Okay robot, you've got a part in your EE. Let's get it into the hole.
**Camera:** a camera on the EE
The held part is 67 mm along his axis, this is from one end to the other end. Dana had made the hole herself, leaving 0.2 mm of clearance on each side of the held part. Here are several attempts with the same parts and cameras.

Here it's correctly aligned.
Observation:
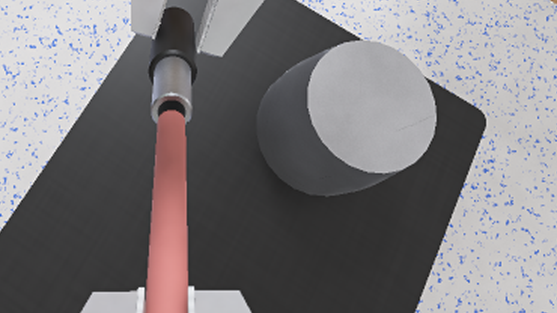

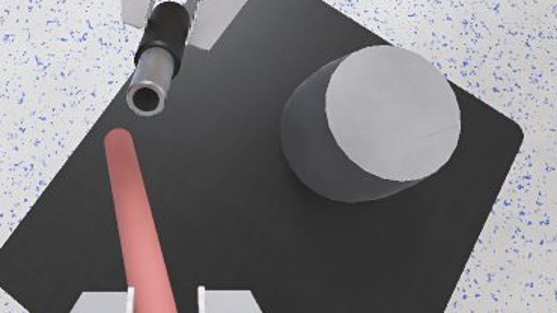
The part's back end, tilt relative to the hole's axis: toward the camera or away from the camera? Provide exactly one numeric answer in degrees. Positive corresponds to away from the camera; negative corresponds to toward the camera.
-10
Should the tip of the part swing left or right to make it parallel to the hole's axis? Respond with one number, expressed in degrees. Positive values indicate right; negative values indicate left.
15
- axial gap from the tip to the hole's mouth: 10.3 mm

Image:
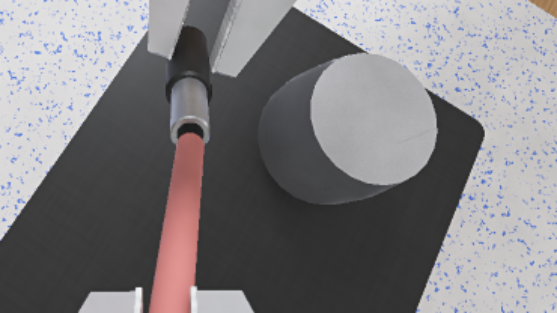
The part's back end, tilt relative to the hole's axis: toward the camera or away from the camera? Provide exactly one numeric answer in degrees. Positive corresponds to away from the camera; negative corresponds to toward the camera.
-7
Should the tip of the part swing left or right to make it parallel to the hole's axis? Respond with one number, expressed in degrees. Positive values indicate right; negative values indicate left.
-4
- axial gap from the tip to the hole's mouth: 6.2 mm

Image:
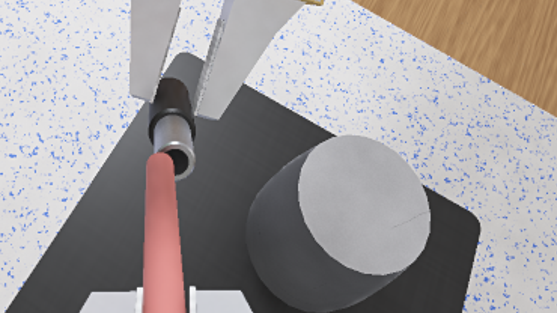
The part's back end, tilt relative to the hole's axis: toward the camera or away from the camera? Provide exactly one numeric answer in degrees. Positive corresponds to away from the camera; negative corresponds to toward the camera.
0
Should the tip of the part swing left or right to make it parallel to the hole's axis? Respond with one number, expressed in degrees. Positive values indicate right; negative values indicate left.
0
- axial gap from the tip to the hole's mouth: 2.4 mm

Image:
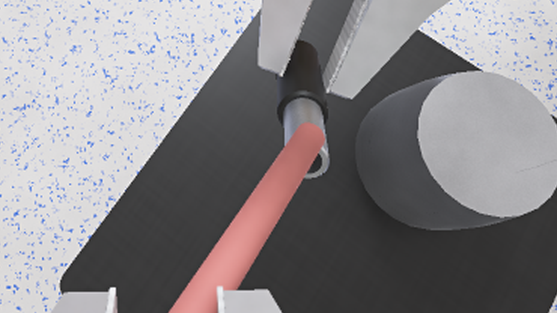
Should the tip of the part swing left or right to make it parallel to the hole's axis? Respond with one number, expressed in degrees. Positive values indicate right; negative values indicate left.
-22
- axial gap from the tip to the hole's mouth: 2.7 mm

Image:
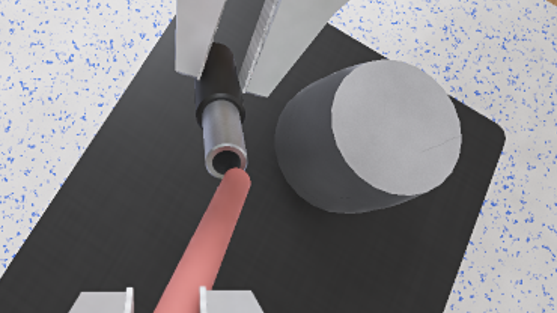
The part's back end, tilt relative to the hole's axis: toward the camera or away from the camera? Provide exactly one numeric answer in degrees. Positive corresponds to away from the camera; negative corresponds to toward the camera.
-18
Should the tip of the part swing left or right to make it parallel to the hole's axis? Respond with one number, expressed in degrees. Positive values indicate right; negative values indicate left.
-12
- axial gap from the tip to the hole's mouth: 1.1 mm

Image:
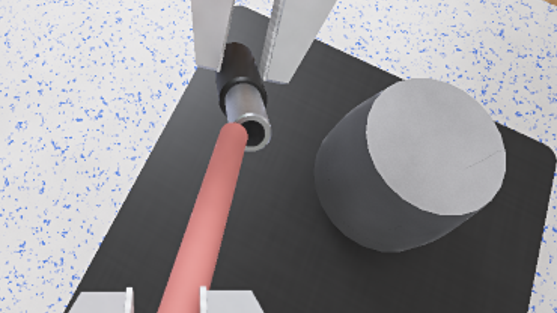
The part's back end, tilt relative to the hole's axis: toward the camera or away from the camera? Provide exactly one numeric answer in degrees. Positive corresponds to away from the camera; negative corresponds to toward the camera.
2
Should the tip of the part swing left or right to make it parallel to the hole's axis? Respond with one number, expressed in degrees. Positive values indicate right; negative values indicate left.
-14
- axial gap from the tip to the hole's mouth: 3.4 mm

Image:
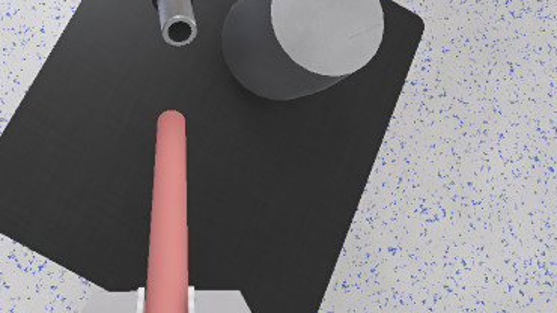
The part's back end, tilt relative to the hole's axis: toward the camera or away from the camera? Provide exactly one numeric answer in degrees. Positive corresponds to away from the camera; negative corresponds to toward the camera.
-8
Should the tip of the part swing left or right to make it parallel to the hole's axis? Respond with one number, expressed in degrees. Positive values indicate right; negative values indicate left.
-5
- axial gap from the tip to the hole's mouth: 30.2 mm
